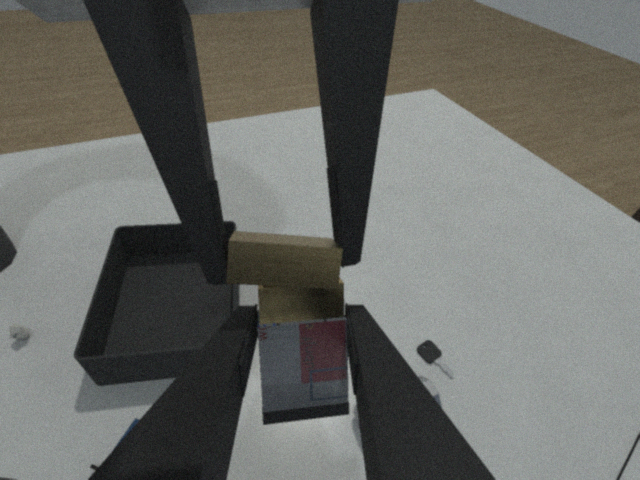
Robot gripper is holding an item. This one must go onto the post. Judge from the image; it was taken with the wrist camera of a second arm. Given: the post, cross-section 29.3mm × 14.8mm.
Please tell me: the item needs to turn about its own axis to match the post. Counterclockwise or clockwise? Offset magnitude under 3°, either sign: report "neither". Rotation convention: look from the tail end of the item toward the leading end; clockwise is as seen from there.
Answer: neither

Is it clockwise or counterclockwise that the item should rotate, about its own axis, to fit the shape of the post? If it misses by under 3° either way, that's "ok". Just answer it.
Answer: ok

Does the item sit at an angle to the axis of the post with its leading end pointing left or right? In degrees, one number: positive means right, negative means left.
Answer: -7

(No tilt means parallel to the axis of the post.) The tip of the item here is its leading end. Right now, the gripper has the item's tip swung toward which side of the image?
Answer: Left

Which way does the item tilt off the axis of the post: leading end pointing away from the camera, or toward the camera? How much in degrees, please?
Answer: Toward, 1°

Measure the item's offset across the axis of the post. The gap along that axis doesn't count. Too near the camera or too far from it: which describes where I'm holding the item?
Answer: Too near the camera.

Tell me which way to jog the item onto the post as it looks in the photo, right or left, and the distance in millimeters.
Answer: Right, 6.0 millimeters

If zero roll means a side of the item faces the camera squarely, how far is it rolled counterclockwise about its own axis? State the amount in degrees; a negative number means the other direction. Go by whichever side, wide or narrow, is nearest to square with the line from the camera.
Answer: 4

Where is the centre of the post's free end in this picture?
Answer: (299, 279)

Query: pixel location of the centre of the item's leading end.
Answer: (282, 278)

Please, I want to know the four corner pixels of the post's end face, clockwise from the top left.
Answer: (258, 277), (335, 271), (343, 282), (257, 289)

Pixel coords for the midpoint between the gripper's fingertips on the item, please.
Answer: (285, 271)

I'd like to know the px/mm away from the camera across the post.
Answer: 0.8

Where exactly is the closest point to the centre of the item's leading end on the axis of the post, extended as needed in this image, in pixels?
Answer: (299, 273)

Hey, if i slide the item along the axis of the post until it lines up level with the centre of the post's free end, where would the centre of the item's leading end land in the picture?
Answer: (282, 284)

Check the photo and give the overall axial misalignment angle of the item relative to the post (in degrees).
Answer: 7°
